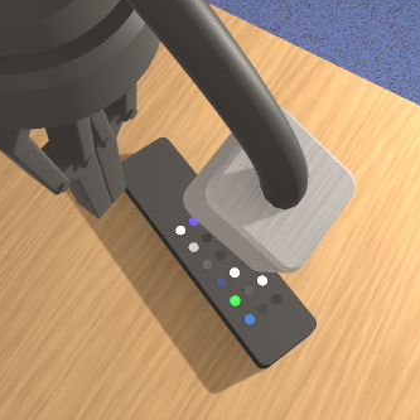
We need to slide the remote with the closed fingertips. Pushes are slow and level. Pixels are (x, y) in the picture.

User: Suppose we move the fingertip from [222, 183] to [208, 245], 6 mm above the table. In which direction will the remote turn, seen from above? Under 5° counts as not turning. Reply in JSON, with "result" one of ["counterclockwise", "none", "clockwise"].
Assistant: {"result": "counterclockwise"}
